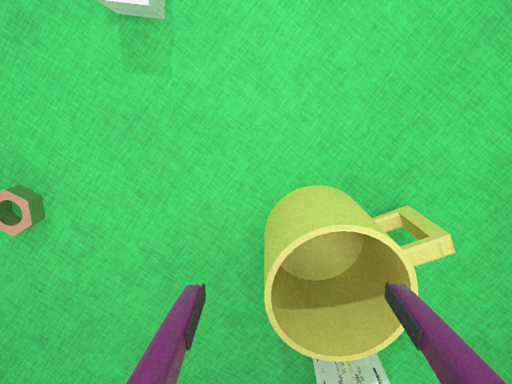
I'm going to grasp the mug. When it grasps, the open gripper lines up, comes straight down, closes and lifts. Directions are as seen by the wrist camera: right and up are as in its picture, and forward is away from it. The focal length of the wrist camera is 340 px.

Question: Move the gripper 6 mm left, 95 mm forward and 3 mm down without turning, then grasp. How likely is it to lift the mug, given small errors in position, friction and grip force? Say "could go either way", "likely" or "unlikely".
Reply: likely

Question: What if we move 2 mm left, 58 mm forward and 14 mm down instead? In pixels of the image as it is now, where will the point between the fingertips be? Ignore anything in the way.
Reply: (279, 286)

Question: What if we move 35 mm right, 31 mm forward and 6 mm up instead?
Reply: (364, 258)

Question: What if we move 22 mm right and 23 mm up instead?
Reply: (354, 226)

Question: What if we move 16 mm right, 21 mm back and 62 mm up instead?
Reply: (355, 106)

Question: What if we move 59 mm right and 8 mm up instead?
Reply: (457, 268)

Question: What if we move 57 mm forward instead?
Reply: (282, 259)
